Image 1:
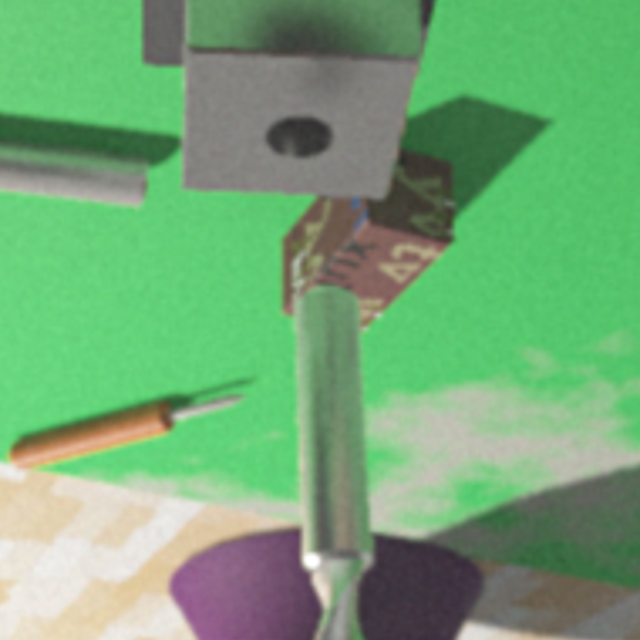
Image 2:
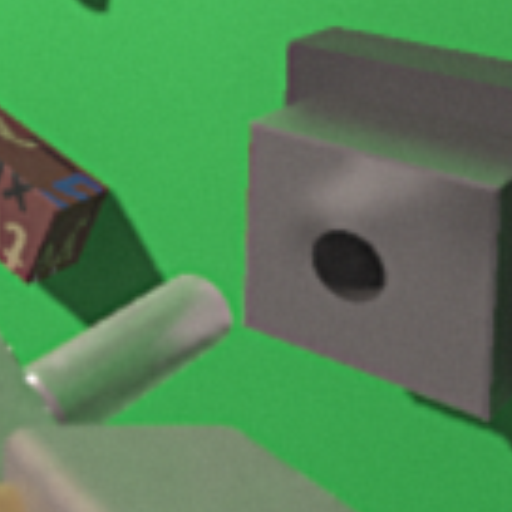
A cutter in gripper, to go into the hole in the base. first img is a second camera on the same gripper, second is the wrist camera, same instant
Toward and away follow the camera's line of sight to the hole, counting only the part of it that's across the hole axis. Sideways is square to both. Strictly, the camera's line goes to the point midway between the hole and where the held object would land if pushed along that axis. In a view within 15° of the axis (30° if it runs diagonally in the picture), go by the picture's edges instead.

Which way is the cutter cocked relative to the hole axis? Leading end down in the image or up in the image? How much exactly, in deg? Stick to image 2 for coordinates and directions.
up, 1°
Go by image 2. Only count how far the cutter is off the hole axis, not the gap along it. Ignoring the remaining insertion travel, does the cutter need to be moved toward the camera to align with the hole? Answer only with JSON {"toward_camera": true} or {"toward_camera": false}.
{"toward_camera": true}
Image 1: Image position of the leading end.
(326, 299)
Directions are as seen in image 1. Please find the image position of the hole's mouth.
(299, 137)
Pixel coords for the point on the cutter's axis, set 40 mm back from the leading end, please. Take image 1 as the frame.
(340, 606)
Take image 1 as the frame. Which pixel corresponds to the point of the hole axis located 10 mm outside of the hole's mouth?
(300, 208)
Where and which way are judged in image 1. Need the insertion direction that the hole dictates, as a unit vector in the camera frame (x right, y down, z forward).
[0.01, -0.94, 0.34]
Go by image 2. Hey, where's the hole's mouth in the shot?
(347, 266)
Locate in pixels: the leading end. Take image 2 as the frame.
(201, 307)
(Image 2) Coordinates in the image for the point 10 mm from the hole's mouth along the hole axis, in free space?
(312, 289)
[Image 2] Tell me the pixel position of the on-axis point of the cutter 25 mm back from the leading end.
(84, 382)
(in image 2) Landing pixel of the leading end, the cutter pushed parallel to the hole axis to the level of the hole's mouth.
(263, 271)
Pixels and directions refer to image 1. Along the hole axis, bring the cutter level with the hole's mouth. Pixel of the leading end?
(325, 186)
